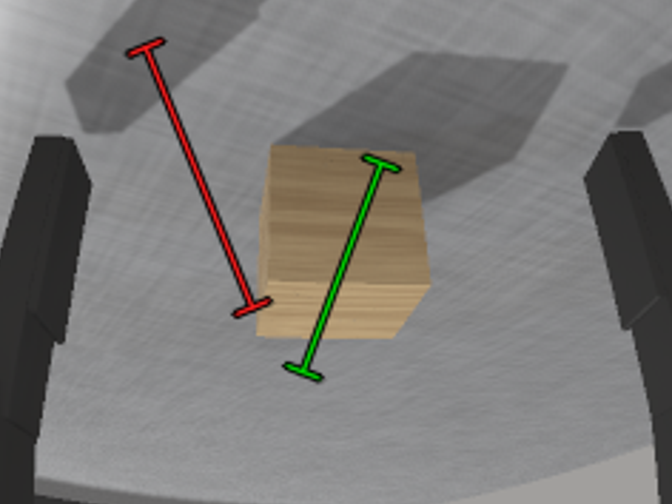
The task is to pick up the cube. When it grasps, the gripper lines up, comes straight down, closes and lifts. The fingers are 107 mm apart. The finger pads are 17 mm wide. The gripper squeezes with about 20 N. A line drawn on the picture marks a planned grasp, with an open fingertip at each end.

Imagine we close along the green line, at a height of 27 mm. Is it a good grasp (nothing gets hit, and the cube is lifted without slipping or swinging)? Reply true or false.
true
